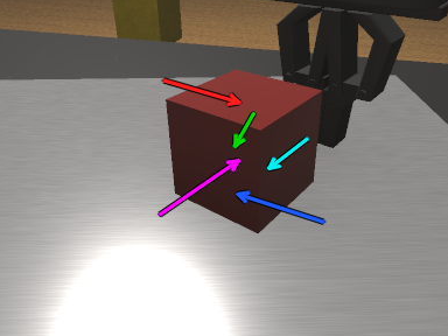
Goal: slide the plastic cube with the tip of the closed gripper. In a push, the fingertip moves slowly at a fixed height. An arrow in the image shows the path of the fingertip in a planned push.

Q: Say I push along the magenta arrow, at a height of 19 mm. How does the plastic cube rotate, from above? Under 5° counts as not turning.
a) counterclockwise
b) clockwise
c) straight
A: c

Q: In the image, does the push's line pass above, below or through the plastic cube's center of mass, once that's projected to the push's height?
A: Through it

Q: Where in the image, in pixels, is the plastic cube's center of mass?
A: (245, 144)

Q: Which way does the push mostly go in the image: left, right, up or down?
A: right

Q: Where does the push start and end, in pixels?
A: From (160, 214) to (238, 160)
